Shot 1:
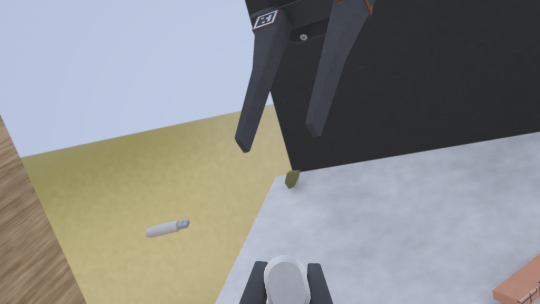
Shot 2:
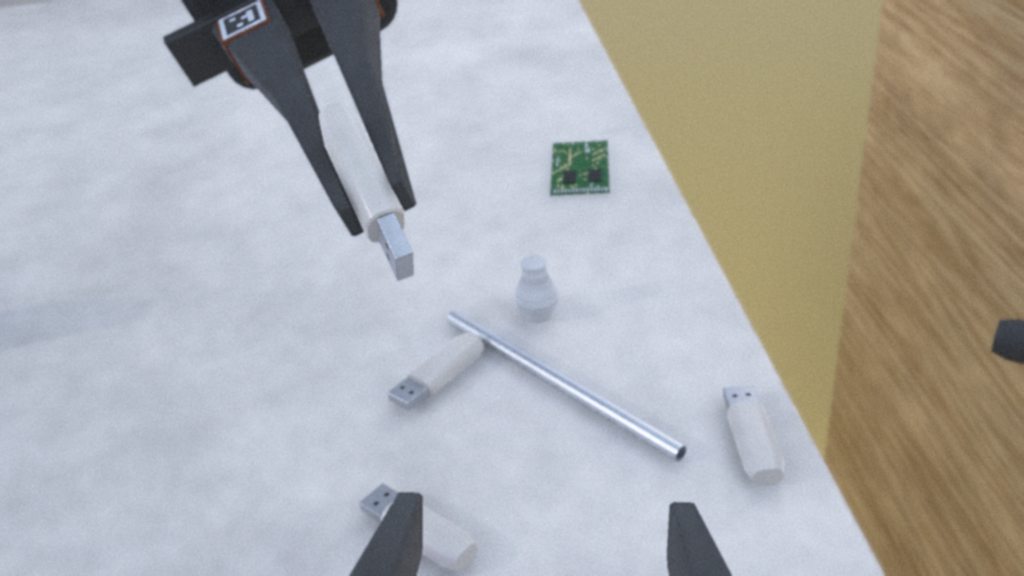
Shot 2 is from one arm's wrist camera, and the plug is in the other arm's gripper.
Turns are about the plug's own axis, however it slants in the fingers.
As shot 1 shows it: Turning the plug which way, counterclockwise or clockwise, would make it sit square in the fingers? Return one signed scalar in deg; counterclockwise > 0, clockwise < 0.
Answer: -14
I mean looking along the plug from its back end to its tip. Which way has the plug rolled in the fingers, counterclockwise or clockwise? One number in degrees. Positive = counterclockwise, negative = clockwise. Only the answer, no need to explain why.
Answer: 14
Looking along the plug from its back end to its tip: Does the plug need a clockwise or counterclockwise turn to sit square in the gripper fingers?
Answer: clockwise
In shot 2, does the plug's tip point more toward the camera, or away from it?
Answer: toward
